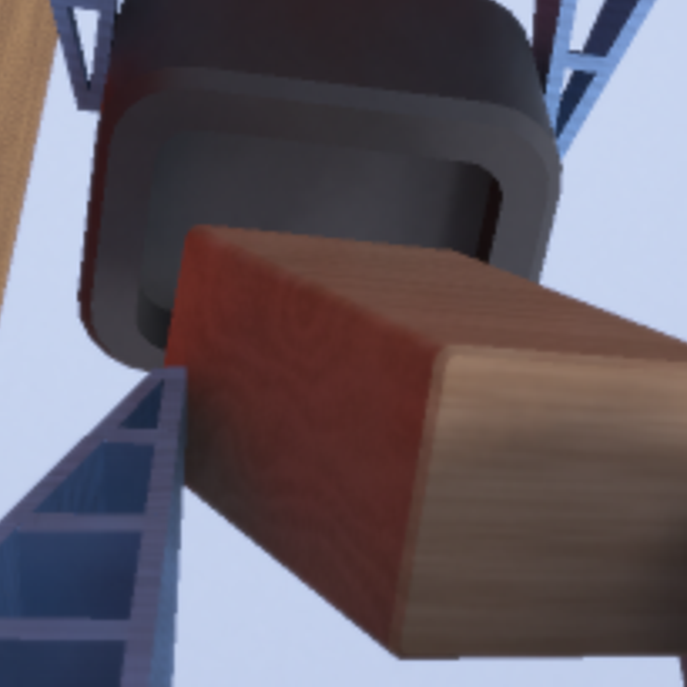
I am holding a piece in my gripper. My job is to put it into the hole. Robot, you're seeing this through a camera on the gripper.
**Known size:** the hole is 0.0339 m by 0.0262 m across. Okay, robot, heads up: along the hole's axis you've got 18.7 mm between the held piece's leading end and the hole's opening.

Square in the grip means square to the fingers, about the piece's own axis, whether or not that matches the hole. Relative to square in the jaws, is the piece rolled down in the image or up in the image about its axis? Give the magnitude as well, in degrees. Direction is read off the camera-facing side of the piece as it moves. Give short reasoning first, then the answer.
Across its leading end, its midline runs from (290, 460) to (327, 243)
Square in the fingers, that would run from (308, 459) to (310, 243)
So it's rolled about 10° up in the image
Answer: 10 degrees up

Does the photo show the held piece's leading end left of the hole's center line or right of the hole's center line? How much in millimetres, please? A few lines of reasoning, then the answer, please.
Leading end at (309, 351), hole at (315, 259)
Gap along the axis ≈ 18.7 mm
Pushed straight in, it lands at (306, 230)
Its miss has a component of 8.5 px left
Scale that way ≈ 10.19 px/mm
Offset = 8.5 / 10.19 = 0.8 mm
Answer: 0.8 mm left

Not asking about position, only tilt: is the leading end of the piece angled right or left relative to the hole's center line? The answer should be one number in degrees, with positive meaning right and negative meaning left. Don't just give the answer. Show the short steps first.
Leading end at (309, 351)
30 mm back along its center line: (498, 457)
If it were straight, that would be at (314, 611)
The difference has a component of 187.9 px right
At about 13.69 px/mm, that's 187.9 / 13.69 = 13.7 mm
Its tail end leans asin(13.7 / 30) = 27° that way, so its leading end points left
Answer: -27

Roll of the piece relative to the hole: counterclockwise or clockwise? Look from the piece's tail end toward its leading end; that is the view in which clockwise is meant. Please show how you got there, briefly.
Across its leading end, its midline runs from (290, 460) to (327, 243)
Matched to the hole, that would run from (304, 460) to (313, 242)
So it's rolled about 8° clockwise
Answer: clockwise

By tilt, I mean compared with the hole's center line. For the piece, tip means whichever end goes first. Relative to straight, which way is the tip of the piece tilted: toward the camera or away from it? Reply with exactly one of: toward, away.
away

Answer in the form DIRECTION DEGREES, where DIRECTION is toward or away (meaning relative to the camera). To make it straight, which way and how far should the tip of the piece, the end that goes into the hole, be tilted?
toward 21

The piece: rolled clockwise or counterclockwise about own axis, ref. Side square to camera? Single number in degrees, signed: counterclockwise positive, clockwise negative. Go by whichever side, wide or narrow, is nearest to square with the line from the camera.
21

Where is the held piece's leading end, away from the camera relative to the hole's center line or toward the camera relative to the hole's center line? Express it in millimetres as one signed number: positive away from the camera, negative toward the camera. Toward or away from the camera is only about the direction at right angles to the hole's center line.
-3.4

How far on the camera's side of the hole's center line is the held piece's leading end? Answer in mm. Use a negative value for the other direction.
3.4
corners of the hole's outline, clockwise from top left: (159, 124), (509, 167), (461, 385), (130, 347)
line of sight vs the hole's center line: 35 degrees
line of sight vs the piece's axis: 32 degrees
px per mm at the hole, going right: 10.2
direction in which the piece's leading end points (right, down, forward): [-0.44, -0.02, 0.90]
